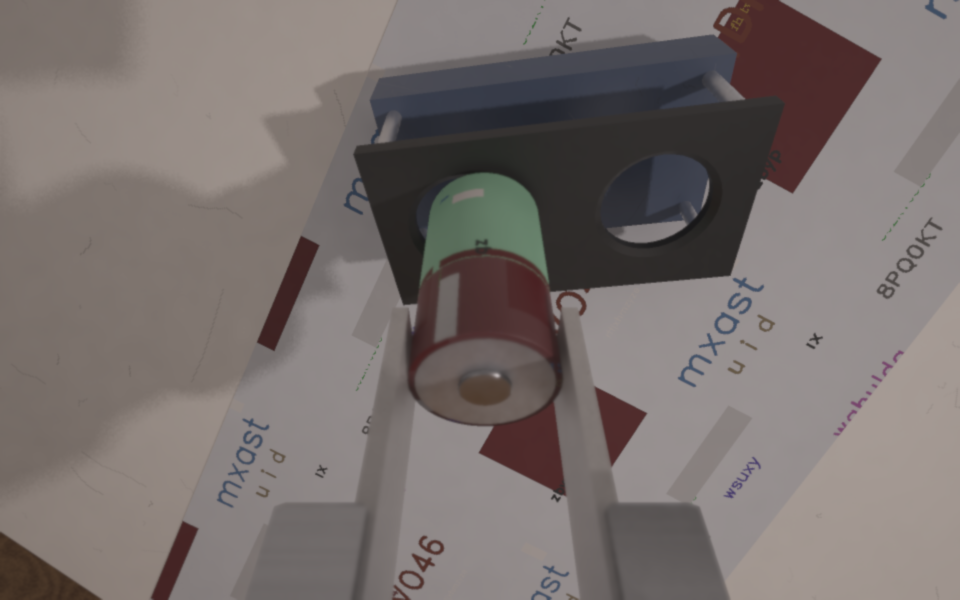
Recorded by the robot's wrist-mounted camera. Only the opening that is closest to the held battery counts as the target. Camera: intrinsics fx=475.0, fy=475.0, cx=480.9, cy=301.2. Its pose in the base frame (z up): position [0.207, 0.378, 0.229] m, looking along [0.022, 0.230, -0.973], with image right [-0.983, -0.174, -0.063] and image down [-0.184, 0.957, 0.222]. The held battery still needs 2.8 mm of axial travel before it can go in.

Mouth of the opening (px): (468,228)
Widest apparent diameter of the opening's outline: 106 px
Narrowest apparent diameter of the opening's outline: 88 px
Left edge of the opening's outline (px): (415,227)
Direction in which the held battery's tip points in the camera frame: [0.00, -0.69, 0.72]
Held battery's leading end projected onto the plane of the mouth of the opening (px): (483,216)
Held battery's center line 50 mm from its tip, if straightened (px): (484,346)
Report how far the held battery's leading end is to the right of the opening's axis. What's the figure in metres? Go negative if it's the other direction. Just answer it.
0.0049
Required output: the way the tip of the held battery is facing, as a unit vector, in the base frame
[0.14, -0.50, -0.86]
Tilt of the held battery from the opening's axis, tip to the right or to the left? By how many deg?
0°
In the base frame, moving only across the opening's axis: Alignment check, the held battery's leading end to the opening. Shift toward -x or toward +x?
+x
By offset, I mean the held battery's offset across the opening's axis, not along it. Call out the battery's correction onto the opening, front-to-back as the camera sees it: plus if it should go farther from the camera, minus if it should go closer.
+4.5 mm
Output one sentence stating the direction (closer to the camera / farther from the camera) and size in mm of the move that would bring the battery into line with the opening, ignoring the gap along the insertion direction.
Move it 4.5 mm farther from the camera.
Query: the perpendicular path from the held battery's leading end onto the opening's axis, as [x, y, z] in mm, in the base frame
[4.4, 4.6, -1.9]
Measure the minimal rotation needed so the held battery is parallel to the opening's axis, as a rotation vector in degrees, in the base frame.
[0, 0, 0]
